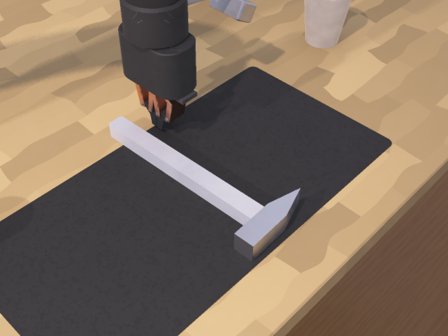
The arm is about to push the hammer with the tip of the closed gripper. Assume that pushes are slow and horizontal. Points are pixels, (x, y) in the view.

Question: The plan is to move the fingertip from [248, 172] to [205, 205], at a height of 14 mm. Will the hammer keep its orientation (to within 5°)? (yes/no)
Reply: no
